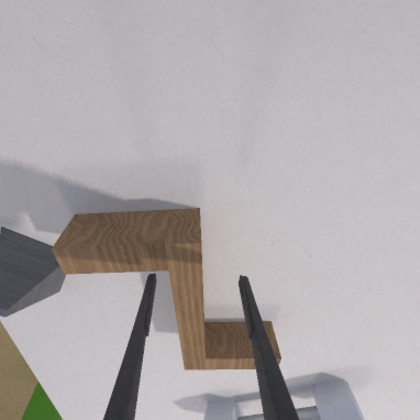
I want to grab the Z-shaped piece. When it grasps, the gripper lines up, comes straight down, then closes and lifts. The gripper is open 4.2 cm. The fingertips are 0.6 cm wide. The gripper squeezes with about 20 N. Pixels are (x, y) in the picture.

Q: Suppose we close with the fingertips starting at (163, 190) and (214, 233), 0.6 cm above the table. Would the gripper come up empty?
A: Yes.
